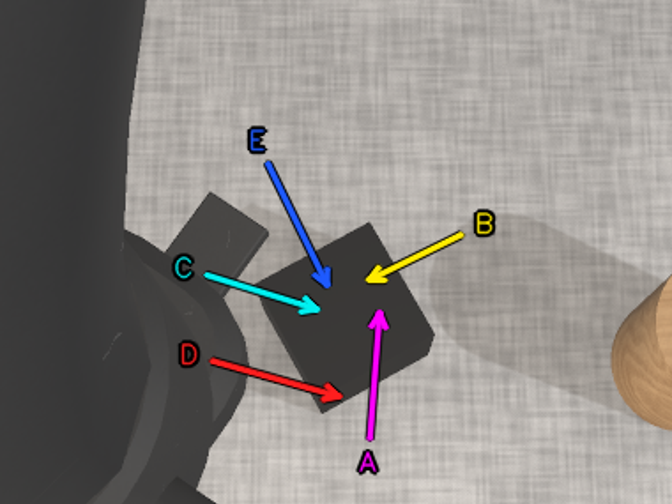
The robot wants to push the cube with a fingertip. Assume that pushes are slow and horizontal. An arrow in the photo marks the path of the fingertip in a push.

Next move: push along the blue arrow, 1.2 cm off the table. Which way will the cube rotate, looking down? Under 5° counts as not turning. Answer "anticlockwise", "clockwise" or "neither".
neither
